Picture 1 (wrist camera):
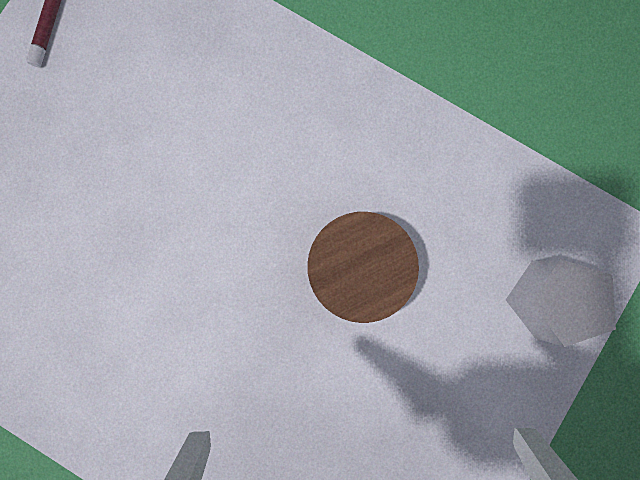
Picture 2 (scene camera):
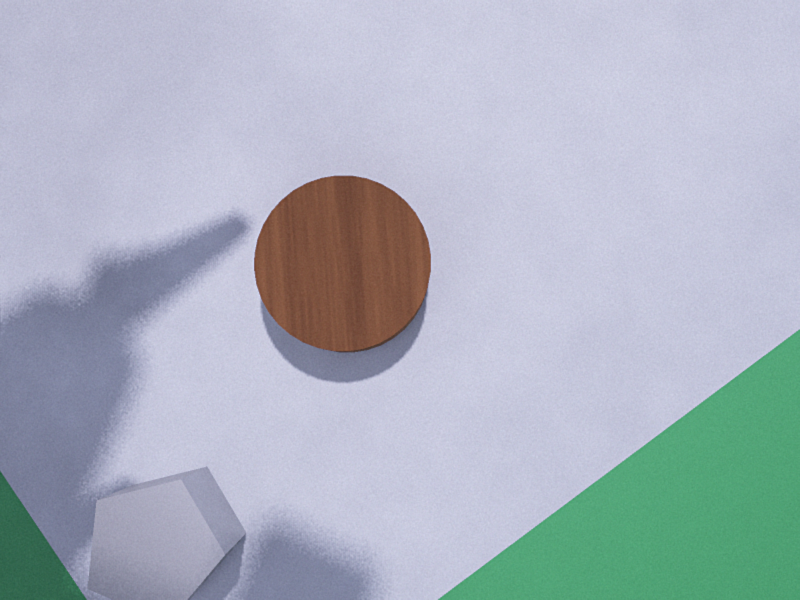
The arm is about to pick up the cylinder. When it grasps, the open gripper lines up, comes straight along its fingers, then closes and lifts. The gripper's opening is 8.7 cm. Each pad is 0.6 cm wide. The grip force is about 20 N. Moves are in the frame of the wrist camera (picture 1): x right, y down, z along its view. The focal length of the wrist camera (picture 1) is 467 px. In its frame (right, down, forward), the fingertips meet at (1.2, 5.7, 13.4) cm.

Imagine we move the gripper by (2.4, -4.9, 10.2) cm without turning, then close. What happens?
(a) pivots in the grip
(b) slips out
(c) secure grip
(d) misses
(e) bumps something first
d

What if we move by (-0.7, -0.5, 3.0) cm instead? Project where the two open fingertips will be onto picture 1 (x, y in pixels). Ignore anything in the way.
(209, 387) and (456, 384)

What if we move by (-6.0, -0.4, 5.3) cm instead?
(90, 372) and (307, 369)
